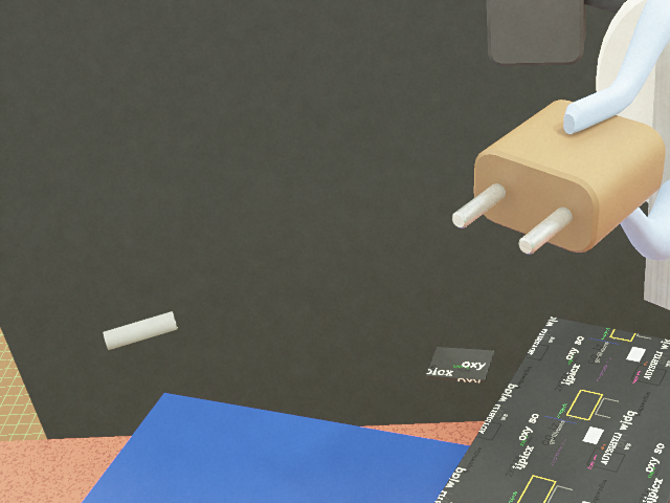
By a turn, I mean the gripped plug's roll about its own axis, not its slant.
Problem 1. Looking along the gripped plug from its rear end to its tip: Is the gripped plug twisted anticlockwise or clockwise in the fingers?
anticlockwise
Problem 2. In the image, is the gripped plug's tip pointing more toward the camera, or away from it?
toward
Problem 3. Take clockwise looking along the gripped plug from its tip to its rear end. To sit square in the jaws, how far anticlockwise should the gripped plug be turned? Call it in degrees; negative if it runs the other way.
6
